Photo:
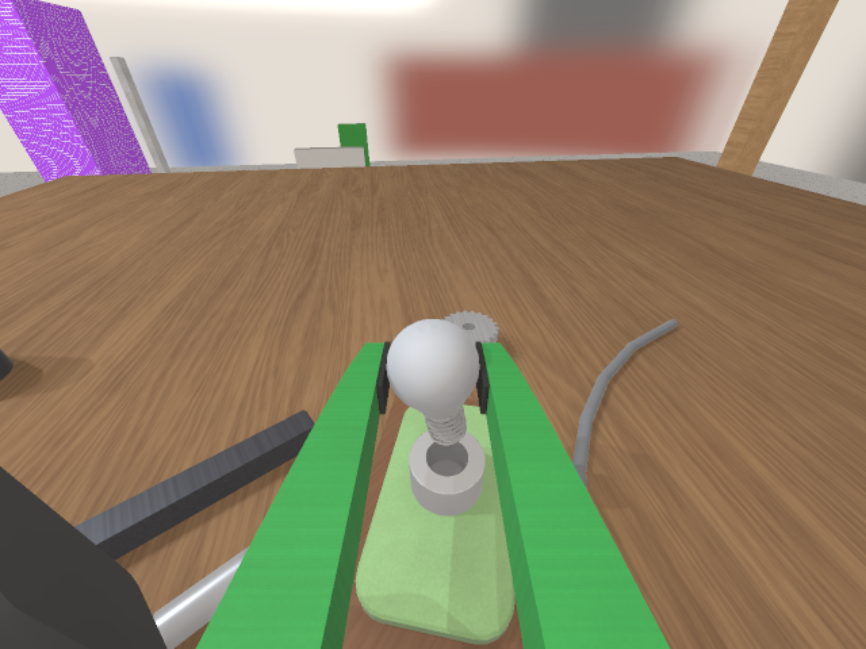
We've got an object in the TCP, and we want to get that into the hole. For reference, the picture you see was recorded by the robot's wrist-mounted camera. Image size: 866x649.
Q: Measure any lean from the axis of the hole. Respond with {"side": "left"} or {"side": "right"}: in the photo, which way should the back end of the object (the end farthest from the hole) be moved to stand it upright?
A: {"side": "right"}

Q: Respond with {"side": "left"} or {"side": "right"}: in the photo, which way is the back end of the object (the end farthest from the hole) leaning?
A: {"side": "left"}

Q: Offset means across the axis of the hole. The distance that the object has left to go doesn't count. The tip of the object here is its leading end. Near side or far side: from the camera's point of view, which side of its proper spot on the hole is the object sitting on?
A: Far side

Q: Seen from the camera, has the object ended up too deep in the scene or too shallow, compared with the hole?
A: Too deep
